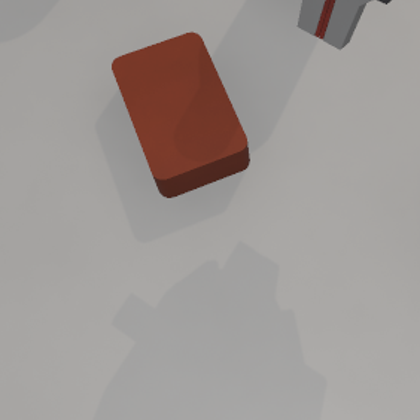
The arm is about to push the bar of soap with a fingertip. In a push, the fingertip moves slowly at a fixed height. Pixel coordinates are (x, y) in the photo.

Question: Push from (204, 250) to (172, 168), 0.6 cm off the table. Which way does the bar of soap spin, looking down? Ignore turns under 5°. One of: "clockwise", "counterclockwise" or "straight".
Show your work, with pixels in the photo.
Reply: In the photo, it goes mostly up.
The center of mass is at (180, 113). Projected to the push's height, it's at (182, 118).
The push's line passes left of the center of mass.
Pushing up, left of the center of mass, turns it clockwise.
Answer: clockwise
